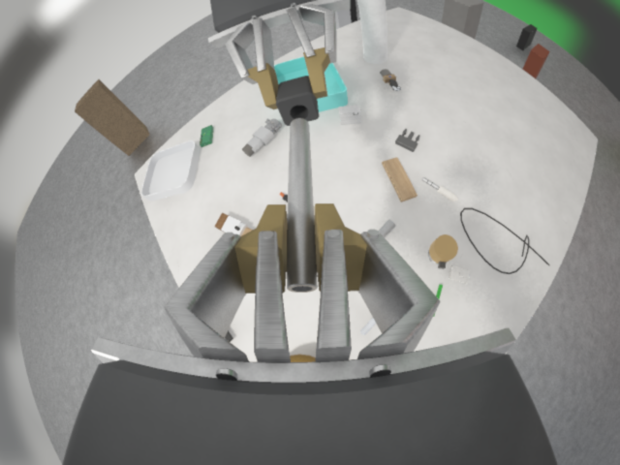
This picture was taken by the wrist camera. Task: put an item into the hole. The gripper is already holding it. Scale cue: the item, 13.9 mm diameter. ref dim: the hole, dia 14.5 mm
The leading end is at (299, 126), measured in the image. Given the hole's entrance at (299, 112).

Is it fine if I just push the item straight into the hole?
Yes. It's lined up and straight, so push it straight in.
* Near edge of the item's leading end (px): (299, 118)
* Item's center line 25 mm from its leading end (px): (299, 148)
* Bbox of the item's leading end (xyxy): [289, 118, 309, 133]
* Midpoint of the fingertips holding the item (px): (300, 225)
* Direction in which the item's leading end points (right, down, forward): [-0.03, -0.87, 0.48]
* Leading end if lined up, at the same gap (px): (299, 126)
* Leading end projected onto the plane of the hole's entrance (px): (299, 112)
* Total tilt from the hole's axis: 0 degrees
